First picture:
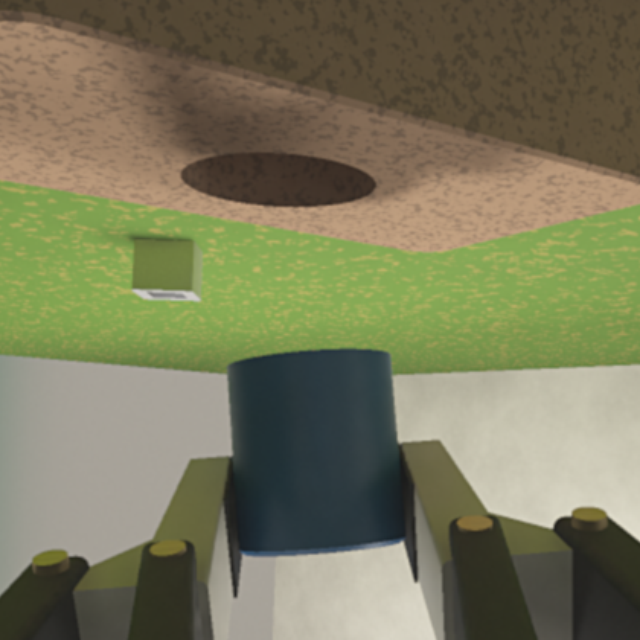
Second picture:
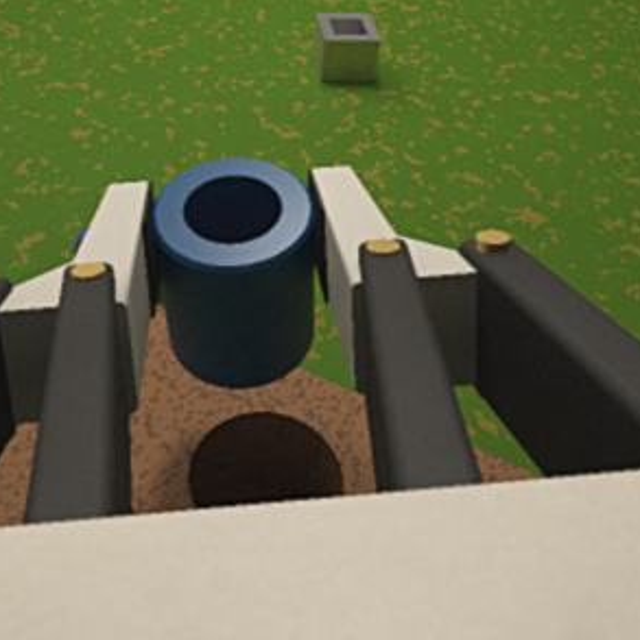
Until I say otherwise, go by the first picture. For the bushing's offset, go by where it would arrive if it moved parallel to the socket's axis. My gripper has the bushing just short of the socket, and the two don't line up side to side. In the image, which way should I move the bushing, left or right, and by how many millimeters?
Left, 6.1 mm
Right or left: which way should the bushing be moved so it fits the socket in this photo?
left
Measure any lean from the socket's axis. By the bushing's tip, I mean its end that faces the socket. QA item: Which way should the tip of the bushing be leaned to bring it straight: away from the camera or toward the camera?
The tip should be leaned 3° toward the camera.
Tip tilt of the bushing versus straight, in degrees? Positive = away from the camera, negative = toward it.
+3°
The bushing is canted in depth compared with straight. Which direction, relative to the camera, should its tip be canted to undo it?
Toward the camera
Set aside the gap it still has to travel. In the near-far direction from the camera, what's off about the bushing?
It's too far from the camera.
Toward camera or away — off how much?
14.5 mm away from the camera.
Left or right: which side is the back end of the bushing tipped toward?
Right
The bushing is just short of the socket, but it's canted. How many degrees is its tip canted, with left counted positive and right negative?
+6°
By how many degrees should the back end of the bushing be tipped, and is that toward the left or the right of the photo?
6°, toward the left.
